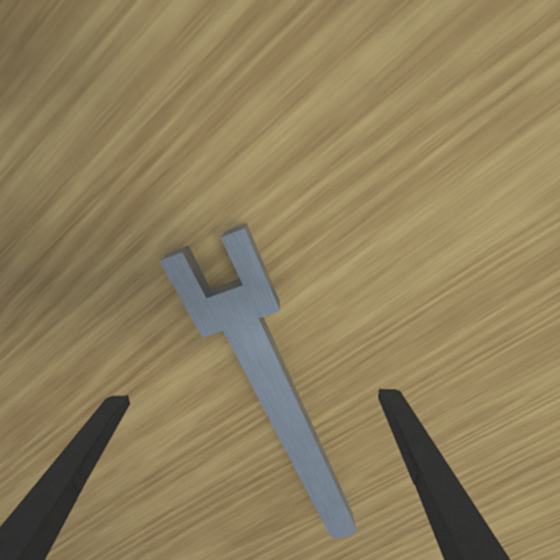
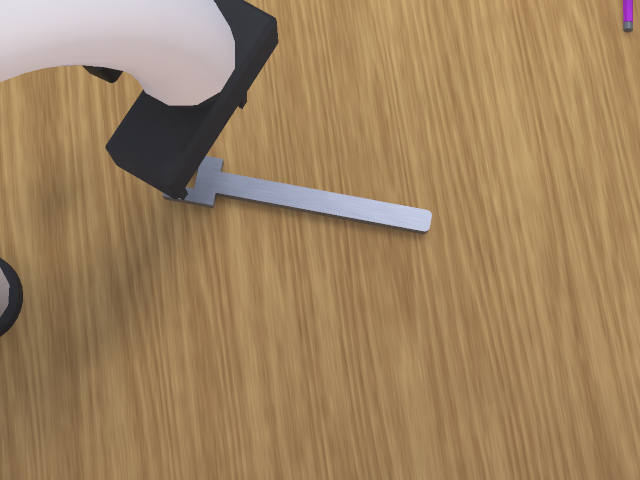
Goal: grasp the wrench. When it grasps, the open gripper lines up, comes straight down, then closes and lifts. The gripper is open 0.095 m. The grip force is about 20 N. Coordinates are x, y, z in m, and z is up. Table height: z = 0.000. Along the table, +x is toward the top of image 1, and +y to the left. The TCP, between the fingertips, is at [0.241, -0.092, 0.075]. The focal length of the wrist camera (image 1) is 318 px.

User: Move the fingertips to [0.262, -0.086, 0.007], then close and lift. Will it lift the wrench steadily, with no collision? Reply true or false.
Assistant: false

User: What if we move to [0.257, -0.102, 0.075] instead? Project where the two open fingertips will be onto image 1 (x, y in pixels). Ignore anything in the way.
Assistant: [149, 364] and [410, 358]

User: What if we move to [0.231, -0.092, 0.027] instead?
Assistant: [171, 348] and [348, 344]

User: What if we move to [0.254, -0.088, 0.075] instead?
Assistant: [113, 372] and [372, 366]

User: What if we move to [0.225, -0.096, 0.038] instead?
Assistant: [174, 370] and [360, 365]

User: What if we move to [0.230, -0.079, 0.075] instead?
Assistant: [103, 422] and [343, 416]

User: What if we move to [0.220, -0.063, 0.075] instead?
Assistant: [67, 440] and [301, 434]

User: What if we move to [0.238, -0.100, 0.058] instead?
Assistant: [165, 376] and [383, 371]

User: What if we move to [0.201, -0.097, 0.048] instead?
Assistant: [175, 421] and [361, 416]
